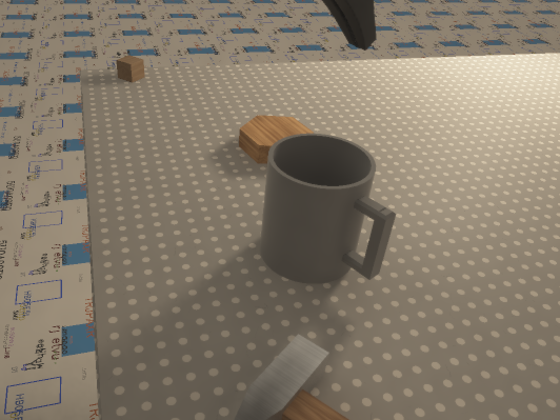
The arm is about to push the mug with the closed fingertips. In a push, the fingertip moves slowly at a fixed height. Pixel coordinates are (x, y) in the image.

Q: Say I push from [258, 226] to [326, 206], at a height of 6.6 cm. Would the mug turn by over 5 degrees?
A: Yes
